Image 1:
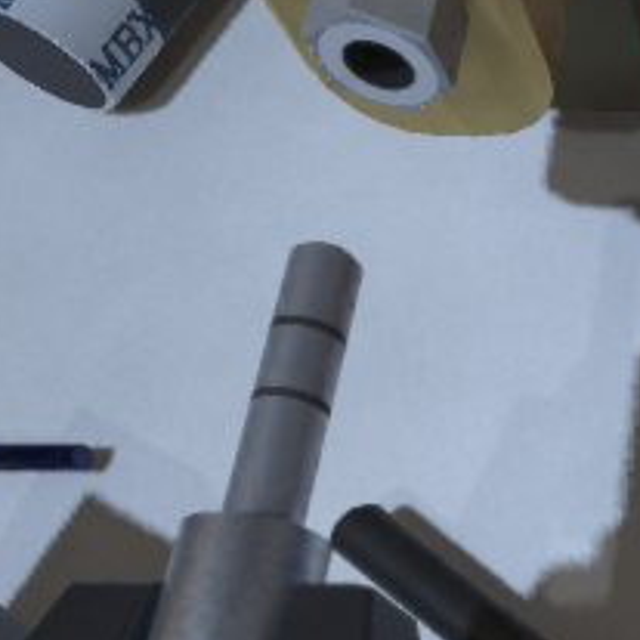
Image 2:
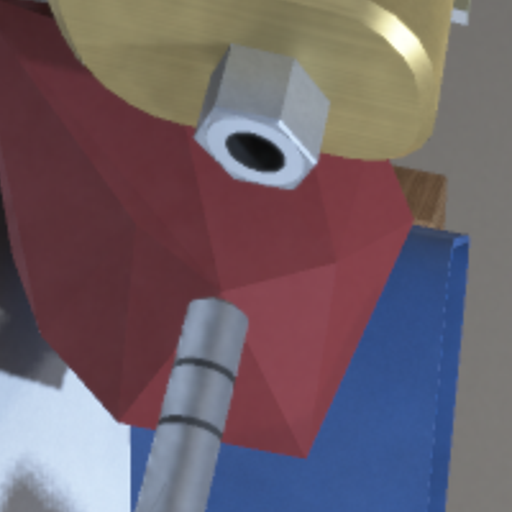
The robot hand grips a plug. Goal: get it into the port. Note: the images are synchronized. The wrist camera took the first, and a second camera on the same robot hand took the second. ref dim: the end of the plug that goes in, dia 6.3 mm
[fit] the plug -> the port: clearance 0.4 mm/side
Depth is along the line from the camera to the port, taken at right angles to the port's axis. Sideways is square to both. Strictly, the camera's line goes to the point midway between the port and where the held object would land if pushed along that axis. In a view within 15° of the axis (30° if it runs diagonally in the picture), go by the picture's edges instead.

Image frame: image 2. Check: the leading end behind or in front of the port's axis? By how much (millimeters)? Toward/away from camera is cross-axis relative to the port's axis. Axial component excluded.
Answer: 0 mm
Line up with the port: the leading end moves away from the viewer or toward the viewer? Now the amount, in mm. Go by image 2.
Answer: 0 mm
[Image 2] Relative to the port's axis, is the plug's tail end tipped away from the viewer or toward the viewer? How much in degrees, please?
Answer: 0 degrees
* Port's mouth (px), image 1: x=379, y=65
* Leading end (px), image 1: x=328, y=255
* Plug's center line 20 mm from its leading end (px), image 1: x=283, y=436
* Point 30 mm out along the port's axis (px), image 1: x=319, y=305
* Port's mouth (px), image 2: x=255, y=152
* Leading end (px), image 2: x=220, y=308
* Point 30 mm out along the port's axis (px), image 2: x=208, y=348
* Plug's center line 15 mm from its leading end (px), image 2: x=193, y=417
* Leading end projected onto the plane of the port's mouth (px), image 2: x=258, y=152
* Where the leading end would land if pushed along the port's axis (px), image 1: x=376, y=63
